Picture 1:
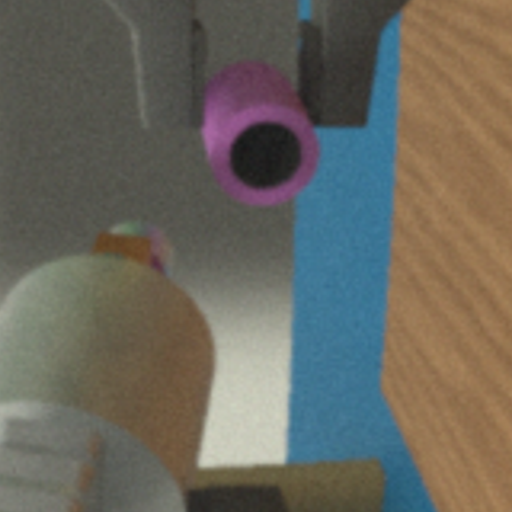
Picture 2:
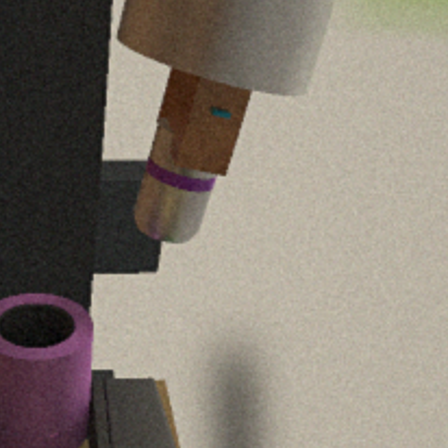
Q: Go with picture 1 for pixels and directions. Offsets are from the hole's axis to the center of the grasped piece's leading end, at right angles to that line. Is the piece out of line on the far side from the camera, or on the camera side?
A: On the far side from the camera, 6.4 mm.
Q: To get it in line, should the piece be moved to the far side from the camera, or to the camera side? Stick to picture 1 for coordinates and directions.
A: To the camera side, 6.4 mm.
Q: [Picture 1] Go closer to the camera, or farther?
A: Closer.
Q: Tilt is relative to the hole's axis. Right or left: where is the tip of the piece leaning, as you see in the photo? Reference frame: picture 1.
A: right
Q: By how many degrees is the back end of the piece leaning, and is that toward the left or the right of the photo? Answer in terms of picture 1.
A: 11.5°, toward the left.
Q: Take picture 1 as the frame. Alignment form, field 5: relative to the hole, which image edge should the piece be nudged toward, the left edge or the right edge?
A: Right edge
